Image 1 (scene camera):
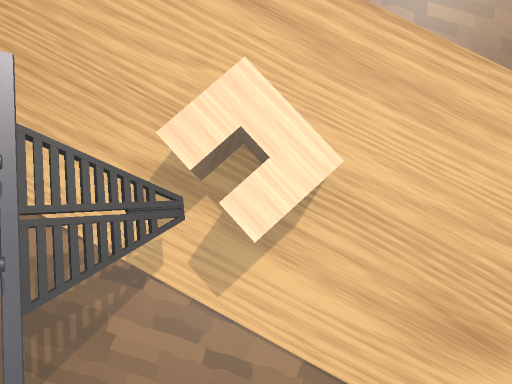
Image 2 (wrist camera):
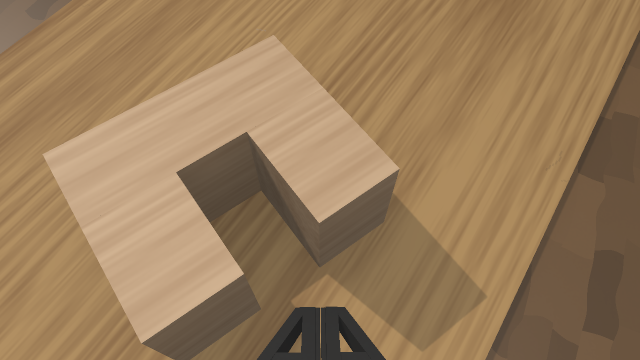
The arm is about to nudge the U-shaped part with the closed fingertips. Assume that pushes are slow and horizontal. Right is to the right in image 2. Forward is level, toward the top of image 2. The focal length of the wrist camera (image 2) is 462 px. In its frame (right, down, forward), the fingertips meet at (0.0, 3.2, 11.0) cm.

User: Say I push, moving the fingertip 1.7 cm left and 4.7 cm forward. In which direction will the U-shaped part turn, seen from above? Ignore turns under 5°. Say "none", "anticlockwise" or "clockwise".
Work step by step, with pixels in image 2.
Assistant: The push goes from (320, 314) to (262, 146).
In image 2, it goes mostly up.
The center of mass is at (226, 185). Projected to the push's height, it's at (221, 171).
The push's line passes right of the center of mass.
Pushing up, right of the center of mass, turns it counterclockwise.
Answer: anticlockwise
